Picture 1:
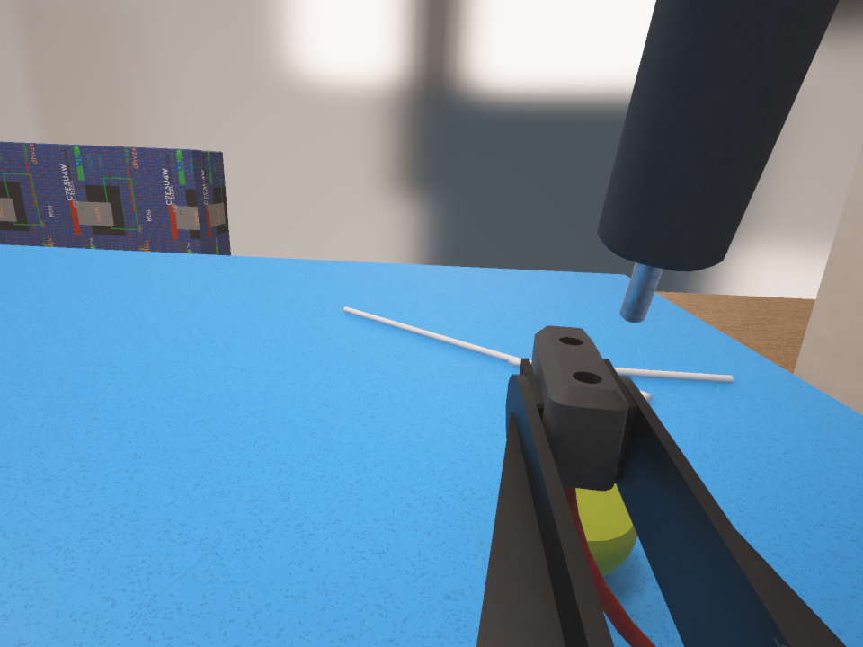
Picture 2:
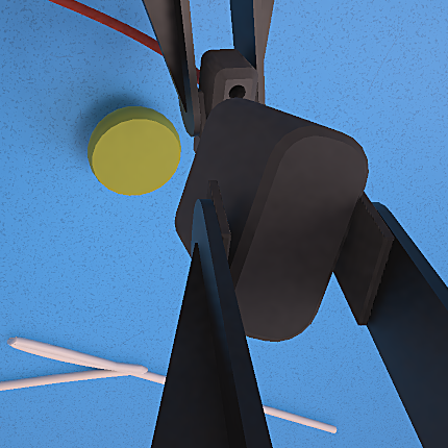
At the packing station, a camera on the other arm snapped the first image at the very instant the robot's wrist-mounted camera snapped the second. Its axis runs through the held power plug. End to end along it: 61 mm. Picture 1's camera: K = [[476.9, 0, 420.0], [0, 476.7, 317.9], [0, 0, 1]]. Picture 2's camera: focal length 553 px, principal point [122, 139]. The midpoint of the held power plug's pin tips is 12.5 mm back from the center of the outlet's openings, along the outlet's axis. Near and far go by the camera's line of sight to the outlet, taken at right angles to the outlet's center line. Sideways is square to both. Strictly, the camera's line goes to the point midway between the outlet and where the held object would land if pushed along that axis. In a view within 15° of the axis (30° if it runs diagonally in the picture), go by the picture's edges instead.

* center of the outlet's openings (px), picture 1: [578, 357]
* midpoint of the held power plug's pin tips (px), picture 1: [638, 292]
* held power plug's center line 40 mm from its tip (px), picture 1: [716, 64]
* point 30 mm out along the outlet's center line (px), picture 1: [601, 200]
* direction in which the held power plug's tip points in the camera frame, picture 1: [-0.02, 0.81, 0.59]
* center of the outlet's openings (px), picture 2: [233, 121]
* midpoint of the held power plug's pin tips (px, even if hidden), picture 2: [208, 161]
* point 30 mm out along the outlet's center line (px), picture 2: [270, 176]
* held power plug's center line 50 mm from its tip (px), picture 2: [273, 219]
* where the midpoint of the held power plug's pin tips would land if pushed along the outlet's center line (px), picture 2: [197, 140]
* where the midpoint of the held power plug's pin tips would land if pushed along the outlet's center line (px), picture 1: [627, 351]
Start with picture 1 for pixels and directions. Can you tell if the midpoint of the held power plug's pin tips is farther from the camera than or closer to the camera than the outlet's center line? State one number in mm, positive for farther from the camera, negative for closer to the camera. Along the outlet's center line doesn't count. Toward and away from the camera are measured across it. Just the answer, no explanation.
8.2
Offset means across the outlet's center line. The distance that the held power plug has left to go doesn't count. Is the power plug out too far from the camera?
Yes
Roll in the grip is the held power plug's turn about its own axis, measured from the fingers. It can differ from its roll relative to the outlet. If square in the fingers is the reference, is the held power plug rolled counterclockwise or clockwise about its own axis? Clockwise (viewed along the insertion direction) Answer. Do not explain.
clockwise
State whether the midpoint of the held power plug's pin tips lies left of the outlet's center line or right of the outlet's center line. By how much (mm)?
right, 8.9 mm
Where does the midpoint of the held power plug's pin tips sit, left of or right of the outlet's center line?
right
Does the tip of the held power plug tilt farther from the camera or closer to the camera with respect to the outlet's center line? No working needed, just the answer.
farther
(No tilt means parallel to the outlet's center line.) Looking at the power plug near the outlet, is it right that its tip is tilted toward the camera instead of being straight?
No
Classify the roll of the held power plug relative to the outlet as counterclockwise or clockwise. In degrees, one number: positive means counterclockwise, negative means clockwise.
-18
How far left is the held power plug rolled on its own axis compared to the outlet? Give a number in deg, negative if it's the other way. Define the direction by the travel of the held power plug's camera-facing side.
18
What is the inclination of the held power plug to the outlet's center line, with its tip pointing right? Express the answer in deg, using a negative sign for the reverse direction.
-6
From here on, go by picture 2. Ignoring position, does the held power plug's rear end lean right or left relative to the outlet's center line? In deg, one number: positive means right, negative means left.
8
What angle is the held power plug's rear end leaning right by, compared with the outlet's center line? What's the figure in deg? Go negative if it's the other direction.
8
